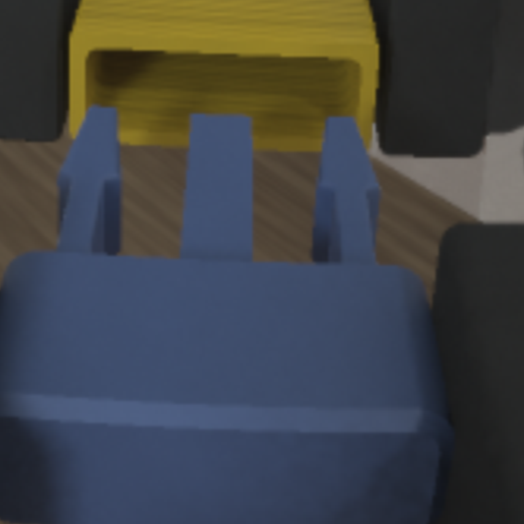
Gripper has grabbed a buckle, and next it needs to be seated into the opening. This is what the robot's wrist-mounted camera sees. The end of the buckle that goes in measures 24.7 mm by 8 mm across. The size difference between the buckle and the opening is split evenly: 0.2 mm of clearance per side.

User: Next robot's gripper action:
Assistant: It's lined up and straight, so slide it straight in.

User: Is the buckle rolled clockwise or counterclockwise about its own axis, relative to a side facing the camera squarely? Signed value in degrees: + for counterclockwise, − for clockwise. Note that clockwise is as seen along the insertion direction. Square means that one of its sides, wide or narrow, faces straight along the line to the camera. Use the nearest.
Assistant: 0

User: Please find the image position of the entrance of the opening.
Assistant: (222, 95)

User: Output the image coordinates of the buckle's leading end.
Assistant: (220, 153)

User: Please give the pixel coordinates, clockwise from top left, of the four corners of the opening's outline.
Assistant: (85, 47), (362, 58), (356, 139), (85, 128)

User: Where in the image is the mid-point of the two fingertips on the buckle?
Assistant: (213, 337)

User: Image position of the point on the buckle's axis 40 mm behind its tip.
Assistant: (207, 478)

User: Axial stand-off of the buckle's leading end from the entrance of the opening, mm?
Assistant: 11.0 mm

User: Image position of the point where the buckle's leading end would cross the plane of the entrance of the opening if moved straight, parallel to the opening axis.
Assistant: (222, 95)

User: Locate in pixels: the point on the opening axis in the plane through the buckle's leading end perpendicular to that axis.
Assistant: (220, 153)

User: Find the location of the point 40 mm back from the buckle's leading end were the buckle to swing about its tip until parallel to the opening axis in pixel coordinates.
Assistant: (207, 478)
